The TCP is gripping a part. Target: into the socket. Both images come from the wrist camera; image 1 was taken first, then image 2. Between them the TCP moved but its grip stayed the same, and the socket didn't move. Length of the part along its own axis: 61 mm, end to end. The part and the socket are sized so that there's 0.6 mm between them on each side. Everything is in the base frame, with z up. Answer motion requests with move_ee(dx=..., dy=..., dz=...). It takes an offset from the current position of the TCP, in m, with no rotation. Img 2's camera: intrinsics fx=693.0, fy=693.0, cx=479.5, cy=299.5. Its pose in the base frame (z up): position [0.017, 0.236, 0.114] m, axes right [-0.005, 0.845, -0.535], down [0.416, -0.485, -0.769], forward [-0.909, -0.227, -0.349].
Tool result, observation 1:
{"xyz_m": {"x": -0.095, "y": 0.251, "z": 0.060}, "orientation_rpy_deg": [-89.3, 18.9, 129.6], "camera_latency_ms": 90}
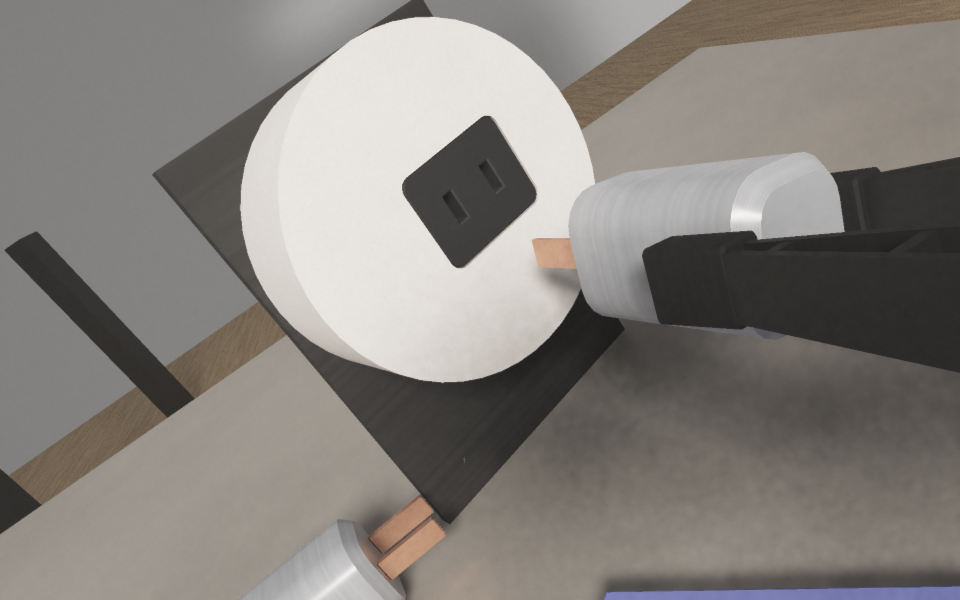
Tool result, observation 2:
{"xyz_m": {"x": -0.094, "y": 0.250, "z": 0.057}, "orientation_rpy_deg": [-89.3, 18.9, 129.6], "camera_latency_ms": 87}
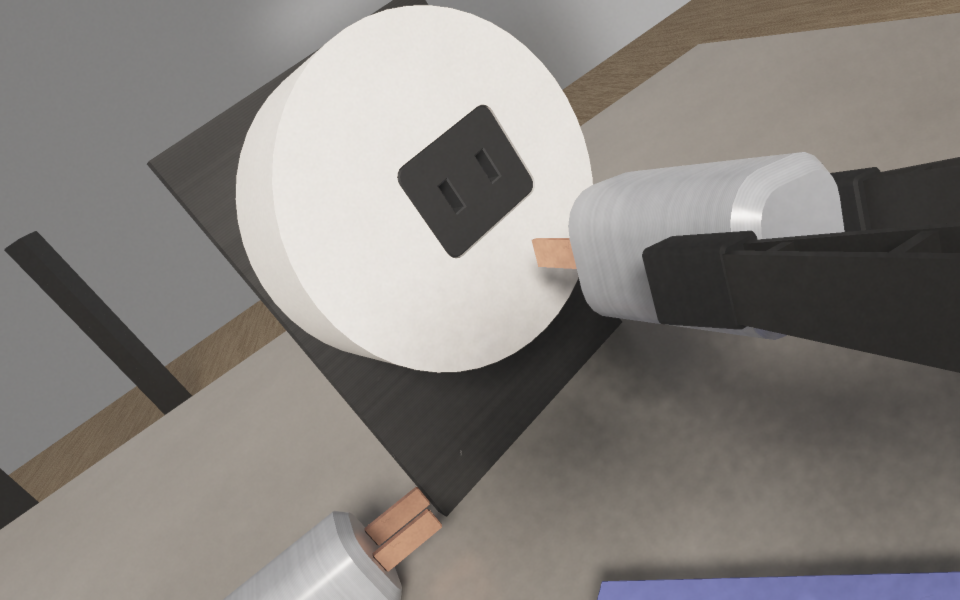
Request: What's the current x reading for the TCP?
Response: -0.094 m
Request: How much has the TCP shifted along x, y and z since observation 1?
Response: {"x": 0.001, "y": -0.001, "z": -0.003}
